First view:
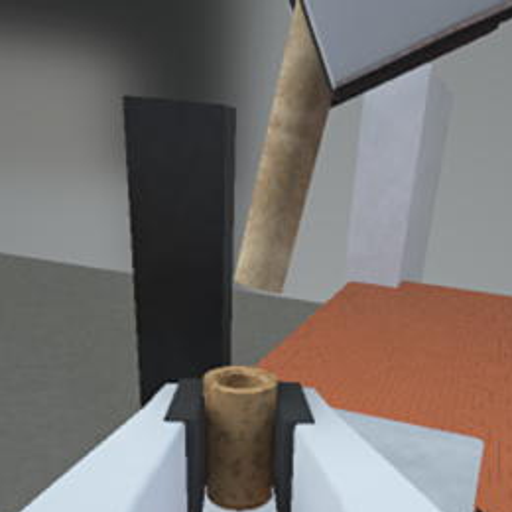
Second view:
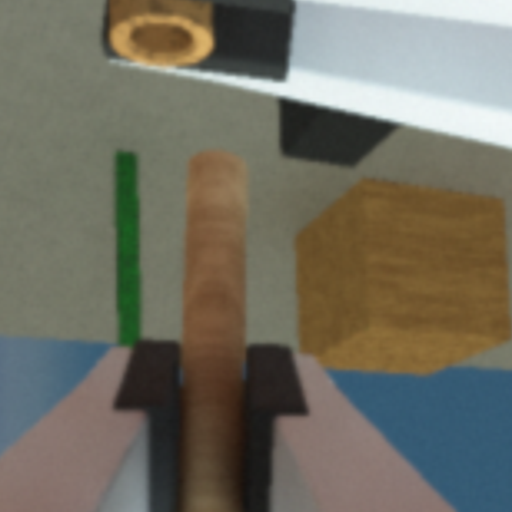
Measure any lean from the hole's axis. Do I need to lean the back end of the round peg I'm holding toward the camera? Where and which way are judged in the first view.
Yes.
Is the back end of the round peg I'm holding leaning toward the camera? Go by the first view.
No.
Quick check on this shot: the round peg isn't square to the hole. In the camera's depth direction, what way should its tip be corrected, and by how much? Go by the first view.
Away from the camera, 2°
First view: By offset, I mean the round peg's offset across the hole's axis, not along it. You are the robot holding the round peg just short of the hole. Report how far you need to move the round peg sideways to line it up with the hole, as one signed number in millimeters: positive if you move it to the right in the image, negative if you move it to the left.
-3.5 mm
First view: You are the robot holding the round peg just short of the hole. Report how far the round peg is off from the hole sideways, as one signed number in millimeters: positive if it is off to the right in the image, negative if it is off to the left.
+3.5 mm
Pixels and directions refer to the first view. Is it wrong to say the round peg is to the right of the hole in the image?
No
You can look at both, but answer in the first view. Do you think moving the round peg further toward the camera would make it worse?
Yes
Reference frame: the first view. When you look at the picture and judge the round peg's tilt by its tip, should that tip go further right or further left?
The tip should go further right.
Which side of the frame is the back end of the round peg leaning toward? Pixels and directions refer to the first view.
Right
